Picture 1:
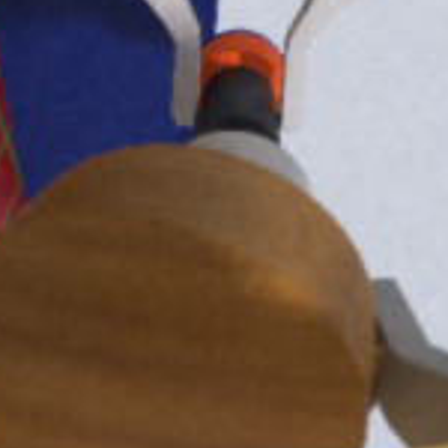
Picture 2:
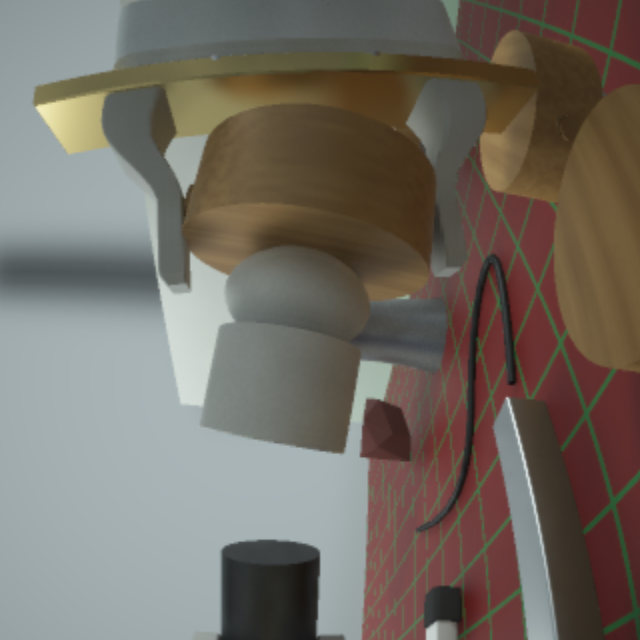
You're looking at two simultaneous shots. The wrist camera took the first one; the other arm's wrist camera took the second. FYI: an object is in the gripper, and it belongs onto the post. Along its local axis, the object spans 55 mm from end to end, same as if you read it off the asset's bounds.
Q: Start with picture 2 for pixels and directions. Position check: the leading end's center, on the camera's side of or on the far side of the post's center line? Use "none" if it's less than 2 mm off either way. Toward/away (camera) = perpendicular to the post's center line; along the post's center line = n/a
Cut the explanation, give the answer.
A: none

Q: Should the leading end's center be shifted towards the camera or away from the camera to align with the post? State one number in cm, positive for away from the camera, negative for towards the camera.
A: 0.02

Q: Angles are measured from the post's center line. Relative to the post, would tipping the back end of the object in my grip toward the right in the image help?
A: No

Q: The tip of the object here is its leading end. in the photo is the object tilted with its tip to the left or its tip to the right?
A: left
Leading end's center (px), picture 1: [234, 204]
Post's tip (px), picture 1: [235, 160]
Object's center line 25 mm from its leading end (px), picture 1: [201, 277]
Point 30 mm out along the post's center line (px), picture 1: [231, 228]
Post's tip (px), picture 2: [270, 551]
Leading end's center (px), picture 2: [271, 441]
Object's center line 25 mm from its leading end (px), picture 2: [295, 311]
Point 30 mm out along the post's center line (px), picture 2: [273, 393]
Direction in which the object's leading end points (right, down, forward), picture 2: [-0.19, 0.98, -0.10]
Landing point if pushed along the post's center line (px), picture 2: [269, 551]
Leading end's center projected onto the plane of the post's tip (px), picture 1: [236, 159]
